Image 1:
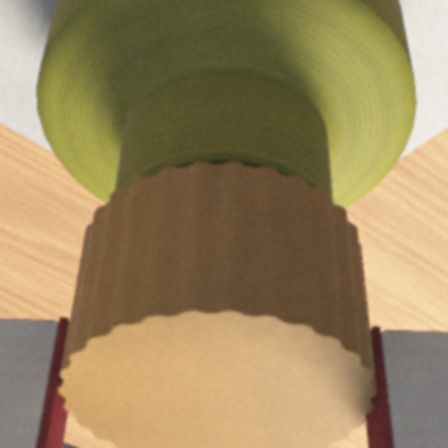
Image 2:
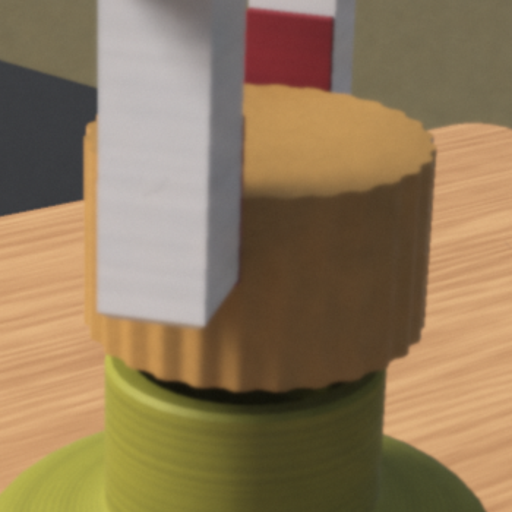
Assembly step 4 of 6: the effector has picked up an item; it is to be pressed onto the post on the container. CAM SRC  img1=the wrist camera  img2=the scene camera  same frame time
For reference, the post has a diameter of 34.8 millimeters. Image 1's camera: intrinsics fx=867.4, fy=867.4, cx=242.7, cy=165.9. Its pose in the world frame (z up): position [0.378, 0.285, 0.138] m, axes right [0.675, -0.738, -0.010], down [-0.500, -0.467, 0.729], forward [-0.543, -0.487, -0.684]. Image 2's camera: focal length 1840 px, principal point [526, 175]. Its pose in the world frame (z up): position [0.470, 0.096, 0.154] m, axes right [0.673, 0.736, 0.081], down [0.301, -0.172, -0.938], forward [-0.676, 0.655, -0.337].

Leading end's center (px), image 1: [222, 256]
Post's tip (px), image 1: [222, 233]
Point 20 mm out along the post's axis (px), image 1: [218, 346]
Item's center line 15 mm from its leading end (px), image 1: [219, 343]
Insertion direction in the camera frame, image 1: [0.01, -0.73, 0.68]
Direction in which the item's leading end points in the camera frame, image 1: [0.01, -0.73, 0.68]
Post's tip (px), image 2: [247, 352]
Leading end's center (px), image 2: [256, 315]
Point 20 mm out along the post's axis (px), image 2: [252, 203]
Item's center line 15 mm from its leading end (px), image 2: [260, 202]
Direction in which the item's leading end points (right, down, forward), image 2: [-0.08, 0.94, 0.34]
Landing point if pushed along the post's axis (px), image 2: [255, 354]
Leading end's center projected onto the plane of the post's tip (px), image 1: [223, 229]

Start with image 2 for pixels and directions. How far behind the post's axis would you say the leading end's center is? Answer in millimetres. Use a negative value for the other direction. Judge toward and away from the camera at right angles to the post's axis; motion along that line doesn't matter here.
-0.4

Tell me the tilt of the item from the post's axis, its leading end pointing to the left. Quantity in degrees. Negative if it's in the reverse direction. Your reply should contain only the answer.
0

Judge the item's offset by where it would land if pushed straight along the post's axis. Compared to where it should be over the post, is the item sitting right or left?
right
